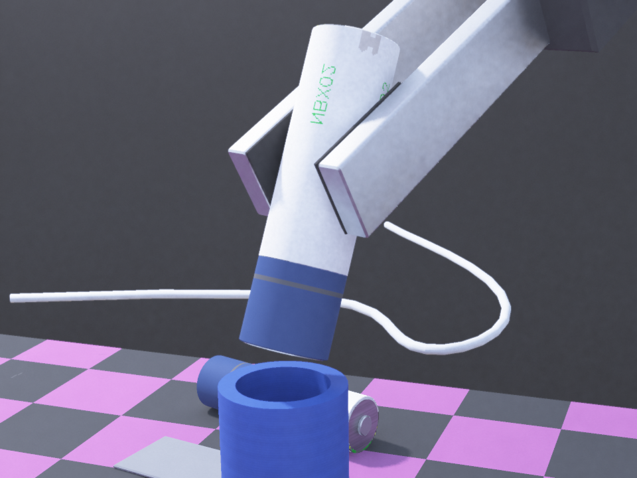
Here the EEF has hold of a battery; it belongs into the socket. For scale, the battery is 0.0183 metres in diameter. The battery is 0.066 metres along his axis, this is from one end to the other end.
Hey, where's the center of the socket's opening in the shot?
(283, 383)
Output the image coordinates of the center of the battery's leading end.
(283, 350)
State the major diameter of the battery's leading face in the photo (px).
91 px
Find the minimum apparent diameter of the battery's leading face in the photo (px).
5 px
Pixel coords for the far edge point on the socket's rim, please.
(282, 366)
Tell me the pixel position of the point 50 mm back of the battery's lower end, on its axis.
(339, 109)
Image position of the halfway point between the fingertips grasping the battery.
(295, 193)
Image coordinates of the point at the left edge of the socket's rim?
(235, 385)
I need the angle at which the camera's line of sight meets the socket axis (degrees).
69°
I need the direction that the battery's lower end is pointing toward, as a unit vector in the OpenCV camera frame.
[-0.23, 0.97, -0.05]
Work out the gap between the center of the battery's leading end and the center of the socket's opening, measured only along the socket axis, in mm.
7 mm
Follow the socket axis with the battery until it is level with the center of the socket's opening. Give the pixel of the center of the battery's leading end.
(284, 383)
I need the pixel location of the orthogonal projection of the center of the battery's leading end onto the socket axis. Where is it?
(282, 351)
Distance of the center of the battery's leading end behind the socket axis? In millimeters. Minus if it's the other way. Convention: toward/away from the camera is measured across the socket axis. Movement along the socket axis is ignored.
0
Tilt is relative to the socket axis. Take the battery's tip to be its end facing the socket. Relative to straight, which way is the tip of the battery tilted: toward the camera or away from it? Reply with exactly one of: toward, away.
toward
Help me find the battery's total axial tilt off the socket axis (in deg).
22°
